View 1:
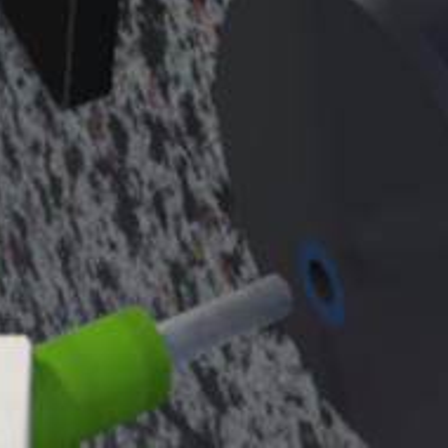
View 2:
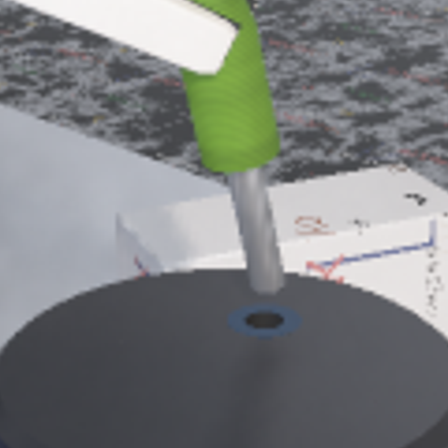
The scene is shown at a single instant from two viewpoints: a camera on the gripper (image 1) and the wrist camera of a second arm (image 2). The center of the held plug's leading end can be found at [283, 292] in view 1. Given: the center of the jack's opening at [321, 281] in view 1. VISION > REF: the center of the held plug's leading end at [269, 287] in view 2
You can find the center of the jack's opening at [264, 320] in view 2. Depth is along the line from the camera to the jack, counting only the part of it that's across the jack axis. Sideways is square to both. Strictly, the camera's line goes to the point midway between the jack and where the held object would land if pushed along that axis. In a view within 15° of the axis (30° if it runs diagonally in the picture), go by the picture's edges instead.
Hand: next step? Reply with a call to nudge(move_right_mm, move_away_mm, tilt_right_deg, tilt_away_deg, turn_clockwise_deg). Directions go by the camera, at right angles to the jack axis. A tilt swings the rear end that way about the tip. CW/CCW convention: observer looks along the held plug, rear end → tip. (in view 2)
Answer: nudge(-0.6, 0.1, 9, 8, 0)
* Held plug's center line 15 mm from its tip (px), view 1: [168, 344]
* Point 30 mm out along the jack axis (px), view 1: [58, 402]
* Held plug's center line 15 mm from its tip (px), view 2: [245, 175]
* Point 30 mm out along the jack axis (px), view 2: [258, 73]
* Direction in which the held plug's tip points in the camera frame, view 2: [0.27, 0.85, 0.44]
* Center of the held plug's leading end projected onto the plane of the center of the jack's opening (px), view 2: [270, 320]
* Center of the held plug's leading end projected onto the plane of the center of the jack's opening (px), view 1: [317, 277]
